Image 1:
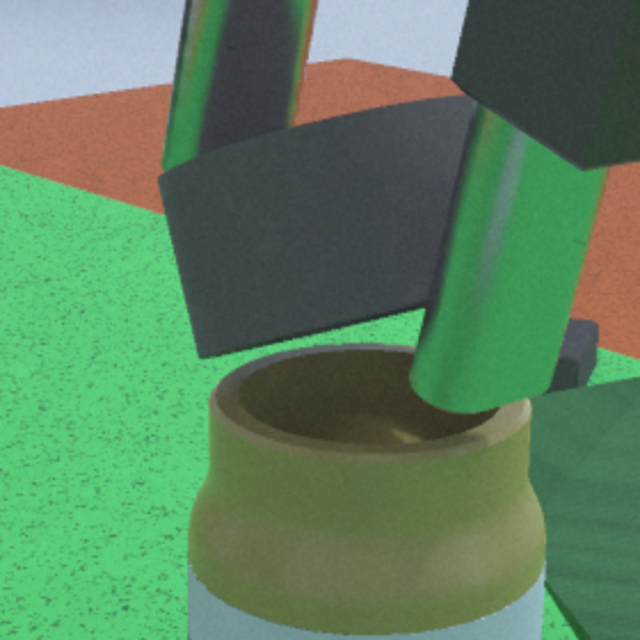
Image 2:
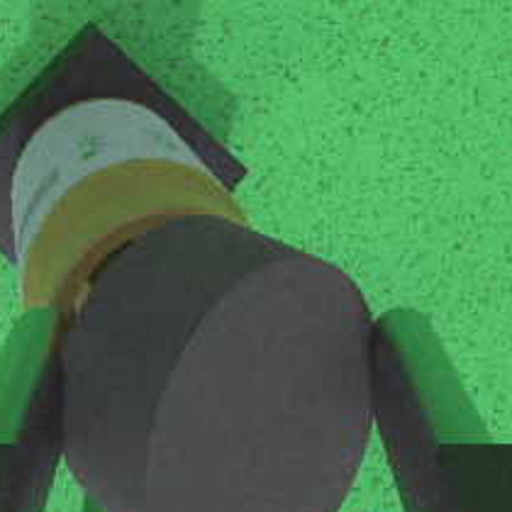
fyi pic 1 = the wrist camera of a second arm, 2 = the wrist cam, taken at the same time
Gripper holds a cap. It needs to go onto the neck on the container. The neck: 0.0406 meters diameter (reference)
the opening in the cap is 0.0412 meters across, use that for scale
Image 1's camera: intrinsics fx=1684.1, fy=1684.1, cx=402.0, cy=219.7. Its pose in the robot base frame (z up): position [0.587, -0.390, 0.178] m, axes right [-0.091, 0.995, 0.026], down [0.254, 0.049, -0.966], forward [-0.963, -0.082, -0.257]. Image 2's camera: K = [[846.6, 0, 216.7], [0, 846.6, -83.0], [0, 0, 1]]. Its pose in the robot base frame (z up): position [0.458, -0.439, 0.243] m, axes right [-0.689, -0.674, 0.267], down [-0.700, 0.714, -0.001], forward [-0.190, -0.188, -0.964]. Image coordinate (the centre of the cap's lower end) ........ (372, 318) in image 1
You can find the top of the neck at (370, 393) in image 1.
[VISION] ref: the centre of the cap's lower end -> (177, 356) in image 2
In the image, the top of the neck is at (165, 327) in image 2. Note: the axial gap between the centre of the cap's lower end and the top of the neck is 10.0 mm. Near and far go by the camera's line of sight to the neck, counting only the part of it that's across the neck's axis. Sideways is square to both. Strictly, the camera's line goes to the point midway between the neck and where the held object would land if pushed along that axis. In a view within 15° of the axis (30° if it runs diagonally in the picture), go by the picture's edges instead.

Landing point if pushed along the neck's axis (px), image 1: (370, 394)
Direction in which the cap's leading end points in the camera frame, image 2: [-0.64, 0.00, 0.77]
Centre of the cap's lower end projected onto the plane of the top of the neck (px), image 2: (164, 326)
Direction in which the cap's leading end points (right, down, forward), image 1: [0.23, 0.97, -0.07]
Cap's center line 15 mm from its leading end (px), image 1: (344, 201)
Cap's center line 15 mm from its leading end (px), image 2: (239, 397)
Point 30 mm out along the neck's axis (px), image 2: (210, 429)
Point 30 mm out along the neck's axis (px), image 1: (375, 161)
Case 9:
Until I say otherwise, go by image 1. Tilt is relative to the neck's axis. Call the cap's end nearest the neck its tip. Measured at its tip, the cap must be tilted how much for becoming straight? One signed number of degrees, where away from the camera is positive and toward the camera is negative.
+19°
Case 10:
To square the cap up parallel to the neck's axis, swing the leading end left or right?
Left
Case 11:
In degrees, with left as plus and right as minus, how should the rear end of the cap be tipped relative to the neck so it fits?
-15°
